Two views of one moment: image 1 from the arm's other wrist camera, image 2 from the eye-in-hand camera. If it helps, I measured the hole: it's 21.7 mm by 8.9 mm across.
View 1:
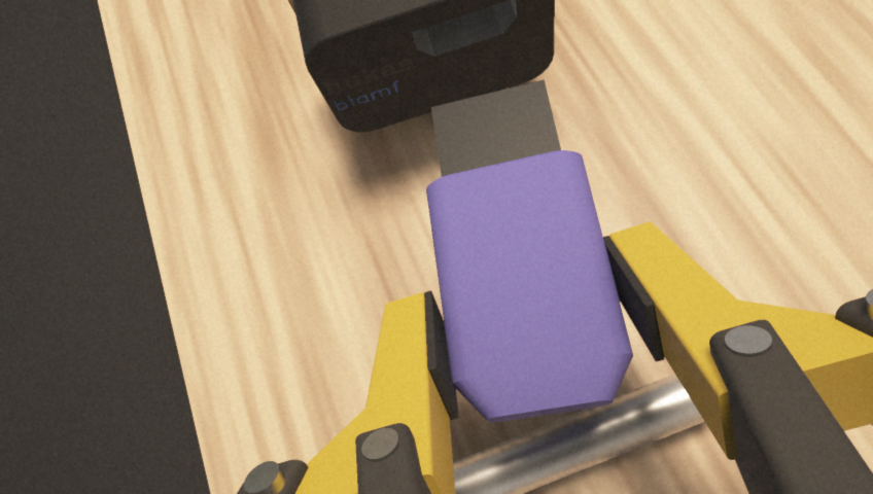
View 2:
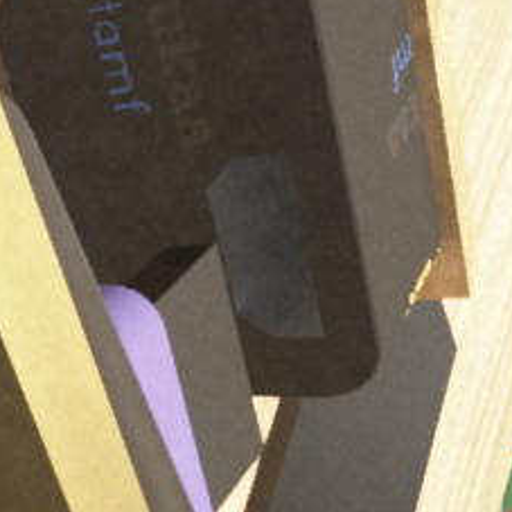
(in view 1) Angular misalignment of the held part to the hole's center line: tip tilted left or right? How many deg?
7° right
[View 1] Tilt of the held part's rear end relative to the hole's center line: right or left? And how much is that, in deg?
7° left
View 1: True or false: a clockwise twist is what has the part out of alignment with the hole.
False
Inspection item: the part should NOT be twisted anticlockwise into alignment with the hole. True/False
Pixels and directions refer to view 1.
True
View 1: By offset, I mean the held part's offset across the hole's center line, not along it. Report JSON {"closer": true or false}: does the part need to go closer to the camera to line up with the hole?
{"closer": false}
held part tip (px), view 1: x=489, y=105
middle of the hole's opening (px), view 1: x=466, y=30
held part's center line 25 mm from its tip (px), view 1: x=512, y=223
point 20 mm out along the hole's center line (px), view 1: x=492, y=107
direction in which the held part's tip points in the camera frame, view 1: [-0.13, -0.92, 0.38]
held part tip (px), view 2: x=198, y=349
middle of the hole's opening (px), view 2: x=262, y=250
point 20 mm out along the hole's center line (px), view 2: x=191, y=354
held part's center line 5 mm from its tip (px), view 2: x=177, y=373
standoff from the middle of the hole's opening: 20.0 mm
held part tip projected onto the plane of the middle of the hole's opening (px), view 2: x=270, y=245
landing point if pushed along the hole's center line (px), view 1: x=463, y=28
